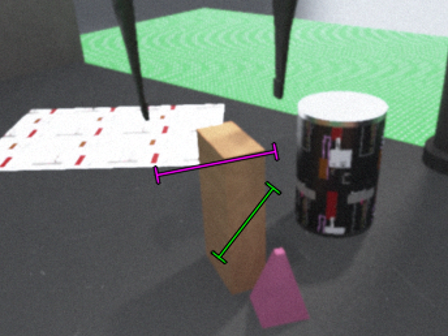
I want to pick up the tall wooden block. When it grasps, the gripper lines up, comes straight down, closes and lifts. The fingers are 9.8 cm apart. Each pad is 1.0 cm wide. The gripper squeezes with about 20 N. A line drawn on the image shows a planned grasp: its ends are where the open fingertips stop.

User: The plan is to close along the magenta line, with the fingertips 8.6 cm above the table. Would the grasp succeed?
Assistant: Yes.
